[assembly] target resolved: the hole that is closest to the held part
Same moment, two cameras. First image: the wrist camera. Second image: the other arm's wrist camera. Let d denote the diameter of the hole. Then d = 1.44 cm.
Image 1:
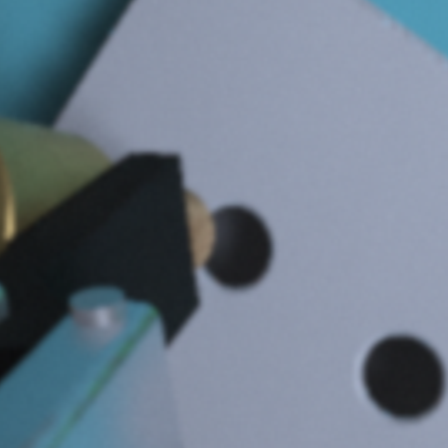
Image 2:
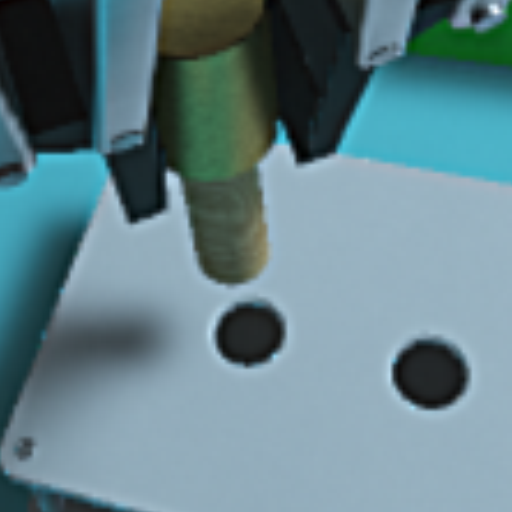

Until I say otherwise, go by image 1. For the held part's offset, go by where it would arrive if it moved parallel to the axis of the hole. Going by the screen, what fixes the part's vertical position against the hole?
Bring it lower
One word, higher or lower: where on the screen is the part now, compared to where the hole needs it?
higher
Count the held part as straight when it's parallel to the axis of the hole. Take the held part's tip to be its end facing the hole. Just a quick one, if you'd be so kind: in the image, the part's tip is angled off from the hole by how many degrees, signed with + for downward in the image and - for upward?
+3°
